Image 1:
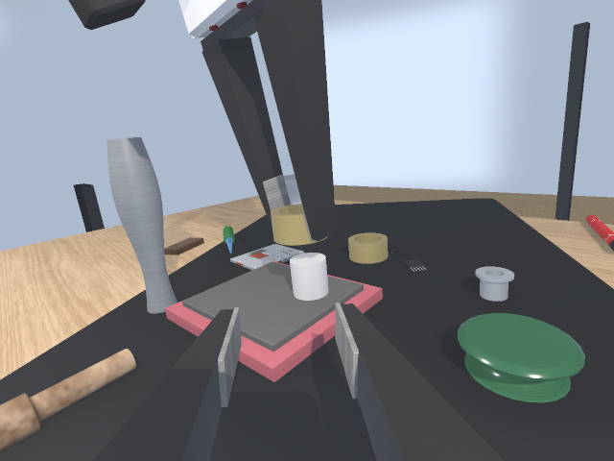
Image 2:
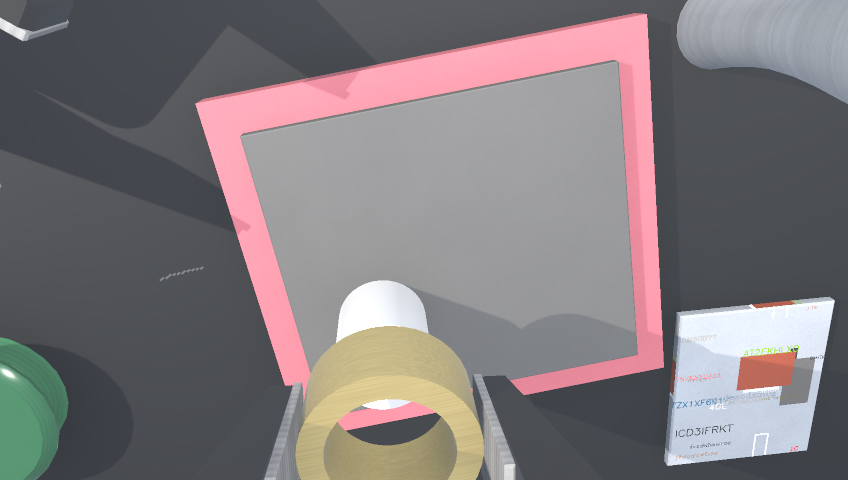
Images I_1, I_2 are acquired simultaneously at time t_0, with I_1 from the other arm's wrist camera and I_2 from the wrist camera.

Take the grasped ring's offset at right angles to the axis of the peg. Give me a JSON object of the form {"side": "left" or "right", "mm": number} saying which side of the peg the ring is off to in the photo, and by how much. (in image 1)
{"side": "left", "mm": 2.5}
